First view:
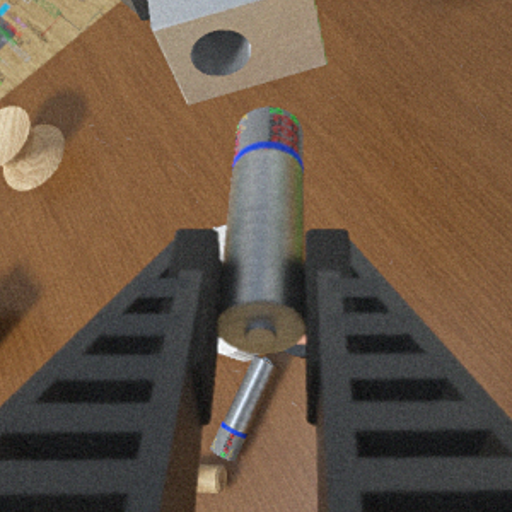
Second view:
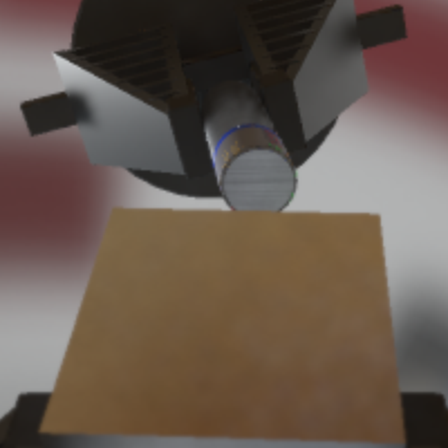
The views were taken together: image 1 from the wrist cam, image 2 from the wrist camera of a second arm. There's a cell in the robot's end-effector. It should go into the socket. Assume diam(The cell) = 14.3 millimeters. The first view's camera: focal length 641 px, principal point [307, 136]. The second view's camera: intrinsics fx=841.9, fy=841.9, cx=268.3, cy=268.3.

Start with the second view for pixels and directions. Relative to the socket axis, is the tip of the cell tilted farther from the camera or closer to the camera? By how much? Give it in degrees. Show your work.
Tip at [259, 183]
50 mm back along its center line: [231, 110]
If it were straight, that would be at [269, 64]
The difference has a component of 46.3 px farther from the camera
At about 3.94 px/mm, that's 46.3 / 3.94 = 11.8 mm
Its back end leans asin(11.8 / 50) = 14° that way, so its tip points closer to the camera
=> closer, 14 deg

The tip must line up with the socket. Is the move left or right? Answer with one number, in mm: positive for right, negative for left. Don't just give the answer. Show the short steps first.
Tip at [259, 183], socket at [207, 284]
Gap along the axis ≈ 29.0 mm
Pushed straight in, it lands at [249, 285]
Its miss has a component of 42.3 px right
Scale that way ≈ 6.45 px/mm
Offset = 42.3 / 6.45 = 6.6 mm
=> -6.6

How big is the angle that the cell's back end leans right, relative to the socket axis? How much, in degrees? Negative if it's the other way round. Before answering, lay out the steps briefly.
Tip at [259, 183]
50 mm back along its center line: [231, 110]
If it were straight, that would be at [269, 64]
The difference has a component of 32.7 px left
At about 4.32 px/mm, that's 32.7 / 4.32 = 7.6 mm
Its back end leans asin(7.6 / 50) = 9° that way, so its tip points right
=> -9
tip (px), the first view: [269, 132]
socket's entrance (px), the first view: [221, 53]
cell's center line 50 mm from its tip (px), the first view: [260, 329]
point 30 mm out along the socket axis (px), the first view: [241, 144]
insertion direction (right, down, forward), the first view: [-0.23, -0.74, 0.64]
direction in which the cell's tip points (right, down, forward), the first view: [-0.02, -0.62, 0.78]
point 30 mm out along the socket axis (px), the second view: [223, 179]
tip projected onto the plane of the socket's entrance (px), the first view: [246, 46]

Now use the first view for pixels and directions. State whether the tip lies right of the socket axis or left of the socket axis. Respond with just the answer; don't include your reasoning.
right

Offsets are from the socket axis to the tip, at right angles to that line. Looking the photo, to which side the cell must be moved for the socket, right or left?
Left
